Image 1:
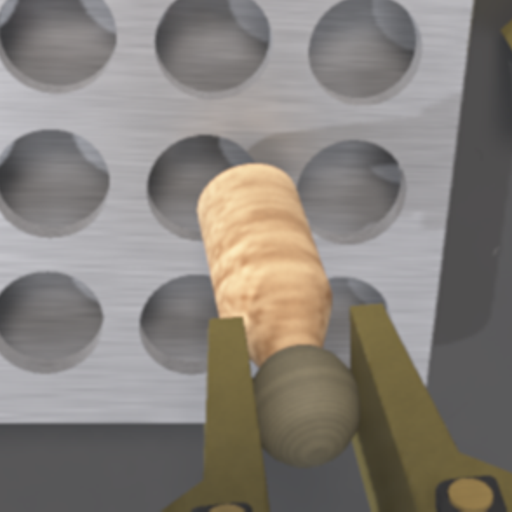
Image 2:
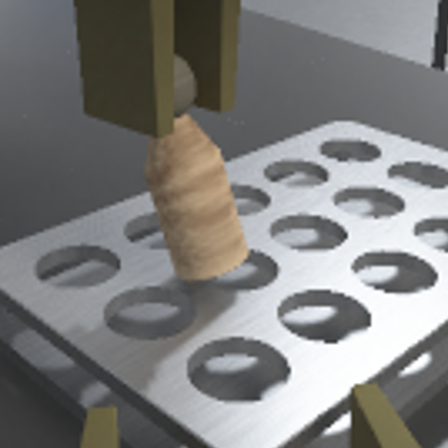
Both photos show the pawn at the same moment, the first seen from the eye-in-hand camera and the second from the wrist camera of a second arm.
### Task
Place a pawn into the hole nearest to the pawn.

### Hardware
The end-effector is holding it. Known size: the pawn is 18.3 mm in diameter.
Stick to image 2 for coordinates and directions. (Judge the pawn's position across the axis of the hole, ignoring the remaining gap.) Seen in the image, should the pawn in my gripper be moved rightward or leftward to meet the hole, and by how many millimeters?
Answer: Rightward, 5.9 mm

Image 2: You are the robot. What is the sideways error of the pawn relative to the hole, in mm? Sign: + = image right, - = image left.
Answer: -5.9 mm

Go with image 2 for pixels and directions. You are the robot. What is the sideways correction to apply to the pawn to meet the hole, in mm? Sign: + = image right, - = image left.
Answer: +5.9 mm

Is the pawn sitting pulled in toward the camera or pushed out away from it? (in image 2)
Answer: Pulled in toward the camera, 5.1 mm.

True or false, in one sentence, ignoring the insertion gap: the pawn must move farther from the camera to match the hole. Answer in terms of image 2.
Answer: True, it must move farther from the camera.

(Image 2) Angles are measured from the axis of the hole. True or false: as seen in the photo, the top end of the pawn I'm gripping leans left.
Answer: True

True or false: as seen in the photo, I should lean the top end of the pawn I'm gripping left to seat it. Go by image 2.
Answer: False

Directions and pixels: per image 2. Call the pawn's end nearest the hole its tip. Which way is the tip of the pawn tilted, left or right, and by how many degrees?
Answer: Right, 16 degrees

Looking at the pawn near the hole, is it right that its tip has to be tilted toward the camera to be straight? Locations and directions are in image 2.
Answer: No

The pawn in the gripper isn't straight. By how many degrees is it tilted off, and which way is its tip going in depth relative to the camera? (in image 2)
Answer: 6°, tip toward the camera
